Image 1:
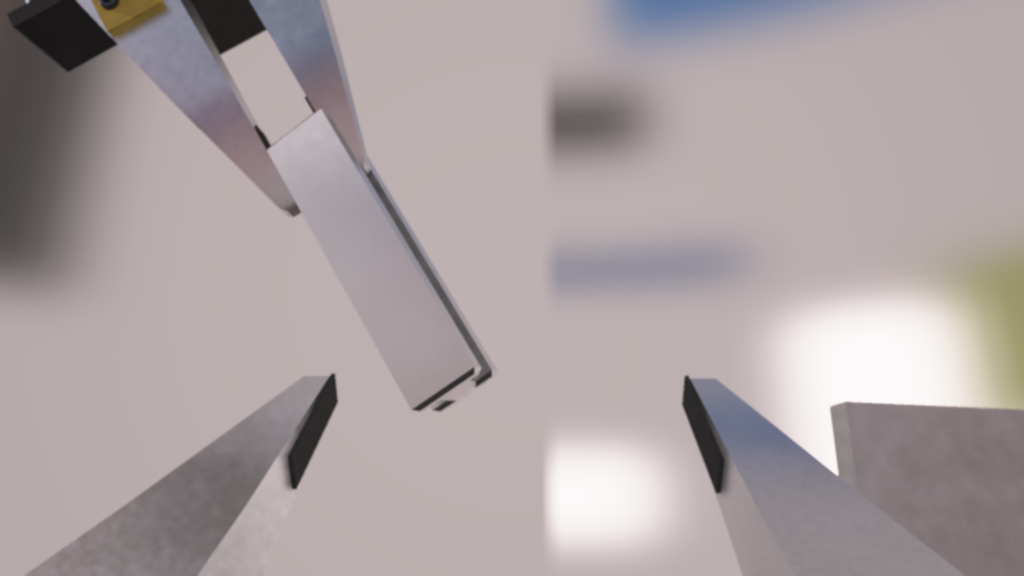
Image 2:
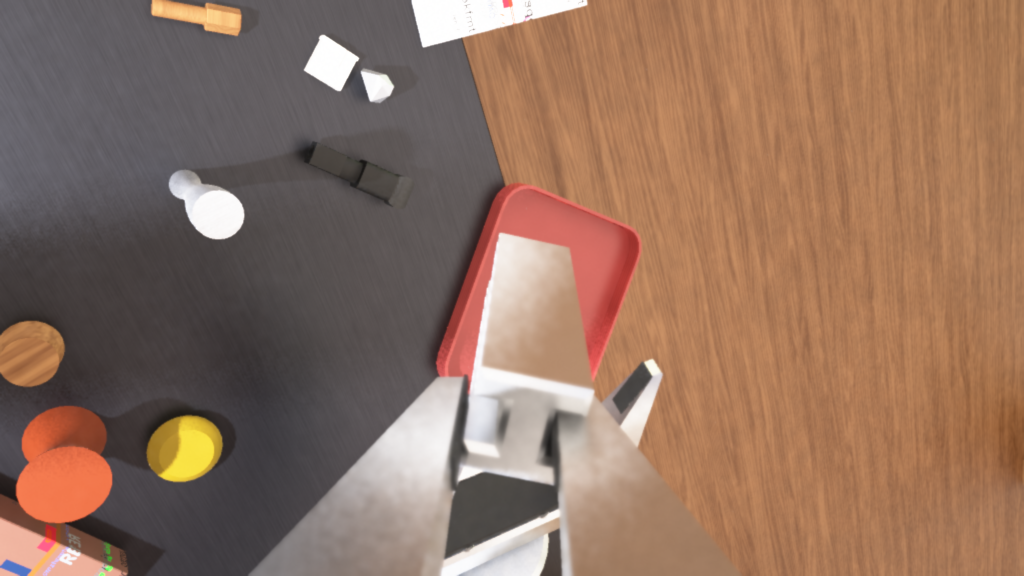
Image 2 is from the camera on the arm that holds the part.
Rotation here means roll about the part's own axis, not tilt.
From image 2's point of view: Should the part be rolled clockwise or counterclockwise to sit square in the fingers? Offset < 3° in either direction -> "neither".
counterclockwise

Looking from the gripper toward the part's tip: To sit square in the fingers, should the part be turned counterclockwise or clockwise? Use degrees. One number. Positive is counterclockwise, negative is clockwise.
12
